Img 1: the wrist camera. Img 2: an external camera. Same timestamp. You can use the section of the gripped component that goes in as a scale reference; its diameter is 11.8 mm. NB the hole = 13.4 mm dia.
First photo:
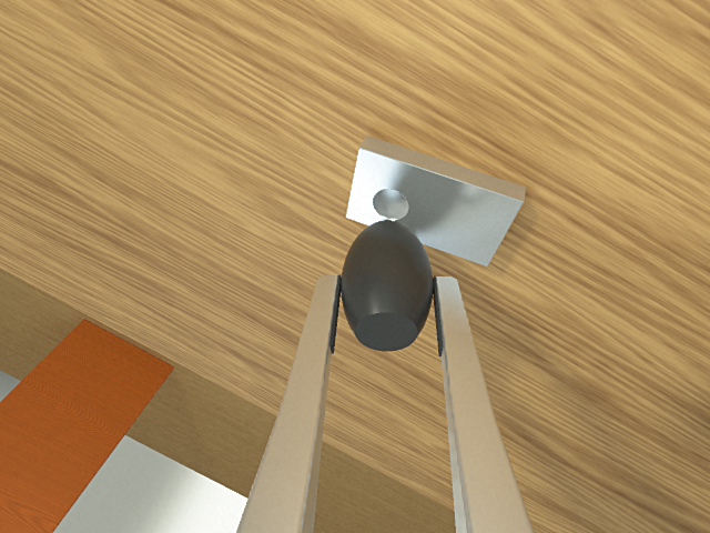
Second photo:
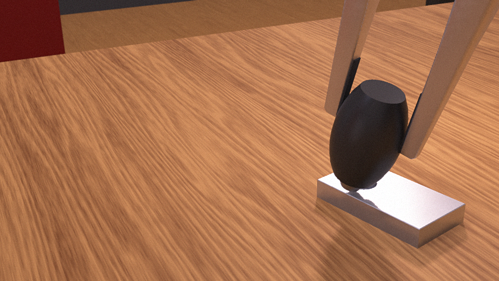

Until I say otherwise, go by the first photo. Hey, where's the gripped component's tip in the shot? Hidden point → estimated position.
(387, 230)
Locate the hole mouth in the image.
(390, 204)
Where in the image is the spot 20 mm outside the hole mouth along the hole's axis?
(374, 237)
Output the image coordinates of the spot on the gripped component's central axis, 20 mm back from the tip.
(386, 265)
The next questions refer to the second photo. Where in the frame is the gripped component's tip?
(350, 185)
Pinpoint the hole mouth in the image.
(361, 182)
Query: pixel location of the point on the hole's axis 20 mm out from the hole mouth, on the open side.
(364, 143)
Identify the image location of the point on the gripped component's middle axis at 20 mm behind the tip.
(362, 149)
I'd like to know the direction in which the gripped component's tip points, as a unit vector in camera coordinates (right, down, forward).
[-0.19, 0.82, 0.55]
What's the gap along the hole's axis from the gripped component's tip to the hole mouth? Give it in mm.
3 mm
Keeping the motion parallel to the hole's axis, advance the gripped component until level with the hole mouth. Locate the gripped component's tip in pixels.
(349, 190)
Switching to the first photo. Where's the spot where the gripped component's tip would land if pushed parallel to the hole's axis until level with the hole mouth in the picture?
(388, 226)
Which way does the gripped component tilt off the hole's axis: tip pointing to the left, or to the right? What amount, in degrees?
15° left
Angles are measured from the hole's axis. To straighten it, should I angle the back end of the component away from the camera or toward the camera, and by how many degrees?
Away from the camera, 5 degrees
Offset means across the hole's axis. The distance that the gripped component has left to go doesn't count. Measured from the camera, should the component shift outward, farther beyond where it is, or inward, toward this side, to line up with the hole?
Inward
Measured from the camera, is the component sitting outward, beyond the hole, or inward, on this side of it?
Outward
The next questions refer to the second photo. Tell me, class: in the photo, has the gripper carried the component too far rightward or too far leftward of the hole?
It has carried it too far leftward.
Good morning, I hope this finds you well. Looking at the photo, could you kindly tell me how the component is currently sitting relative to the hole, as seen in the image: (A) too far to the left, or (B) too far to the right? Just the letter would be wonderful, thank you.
A
